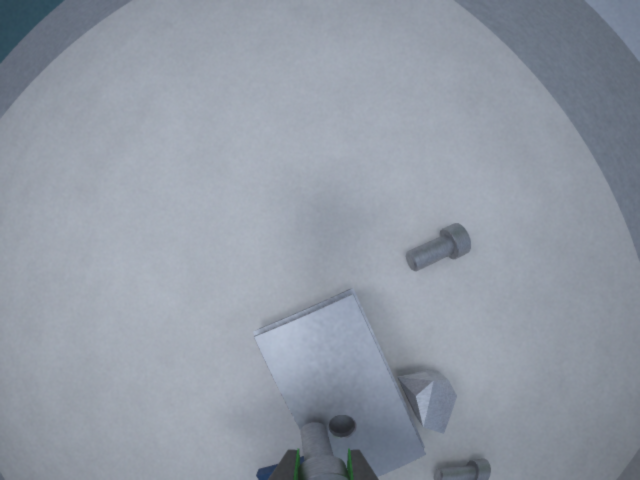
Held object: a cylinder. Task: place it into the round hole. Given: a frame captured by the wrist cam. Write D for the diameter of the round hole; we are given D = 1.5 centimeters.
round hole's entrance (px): (341, 427)
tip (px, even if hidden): (313, 430)
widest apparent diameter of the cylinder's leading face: 21 px
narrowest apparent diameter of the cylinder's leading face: 14 px
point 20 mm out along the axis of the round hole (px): (344, 443)
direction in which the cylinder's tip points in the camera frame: [-0.14, -0.06, 0.99]
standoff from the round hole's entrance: 3.6 mm
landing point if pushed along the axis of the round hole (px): (313, 427)
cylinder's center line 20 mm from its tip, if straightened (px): (311, 447)
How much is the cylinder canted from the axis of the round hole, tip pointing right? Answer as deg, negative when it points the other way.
-9
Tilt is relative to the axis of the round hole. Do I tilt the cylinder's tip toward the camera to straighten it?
No.
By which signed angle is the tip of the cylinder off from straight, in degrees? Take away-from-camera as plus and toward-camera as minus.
-15°
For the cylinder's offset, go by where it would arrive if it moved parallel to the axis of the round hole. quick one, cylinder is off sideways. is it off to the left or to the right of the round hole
to the left
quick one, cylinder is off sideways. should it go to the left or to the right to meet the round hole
to the right
